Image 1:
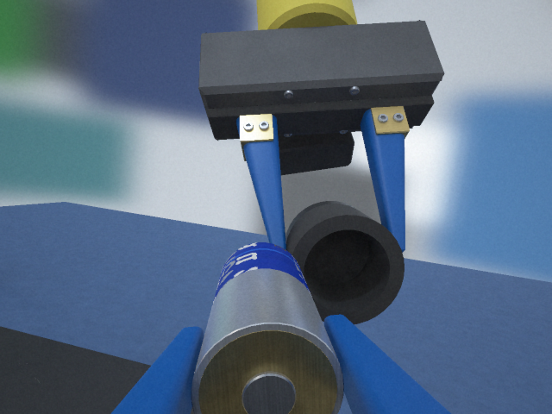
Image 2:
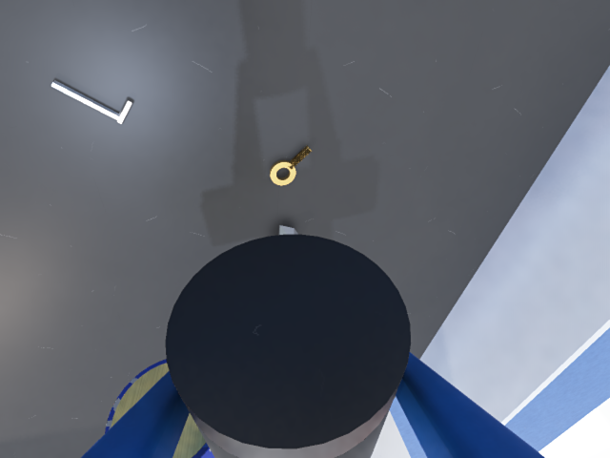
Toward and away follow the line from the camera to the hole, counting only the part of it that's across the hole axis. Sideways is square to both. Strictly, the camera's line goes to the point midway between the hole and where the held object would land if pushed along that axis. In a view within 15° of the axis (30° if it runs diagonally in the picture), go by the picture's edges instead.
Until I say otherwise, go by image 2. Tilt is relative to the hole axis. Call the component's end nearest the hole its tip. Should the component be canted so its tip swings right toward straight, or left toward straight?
Right

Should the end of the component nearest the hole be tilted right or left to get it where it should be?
right

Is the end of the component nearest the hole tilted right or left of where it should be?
left

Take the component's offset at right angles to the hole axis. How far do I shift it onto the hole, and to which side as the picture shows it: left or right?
32.2 mm to the right
